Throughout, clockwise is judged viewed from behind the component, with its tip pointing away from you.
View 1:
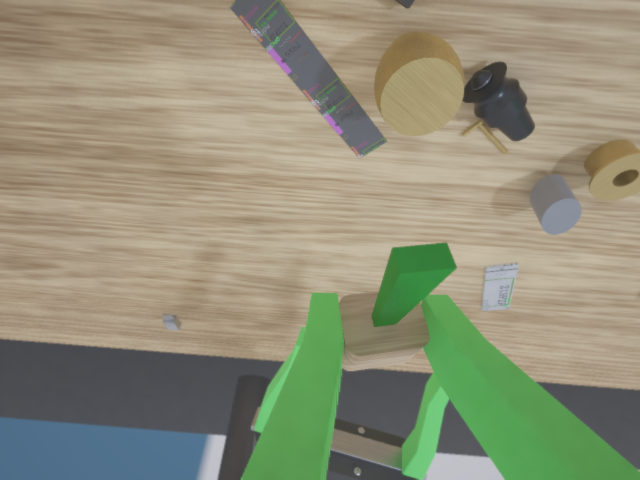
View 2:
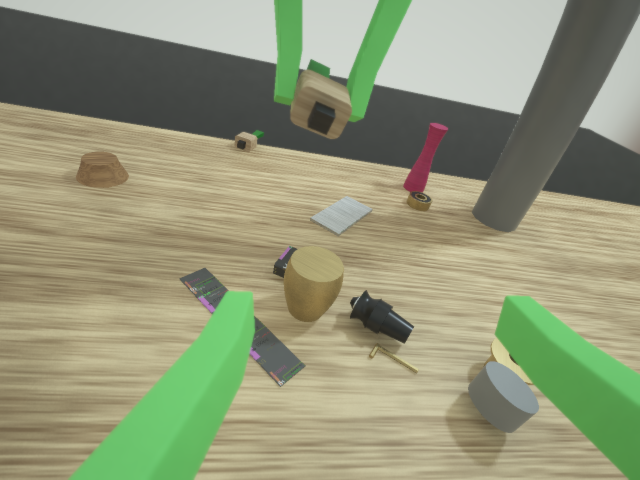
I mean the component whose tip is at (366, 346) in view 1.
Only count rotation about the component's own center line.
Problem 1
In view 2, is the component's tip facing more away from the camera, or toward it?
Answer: Toward
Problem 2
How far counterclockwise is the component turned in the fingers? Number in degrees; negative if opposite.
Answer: 8
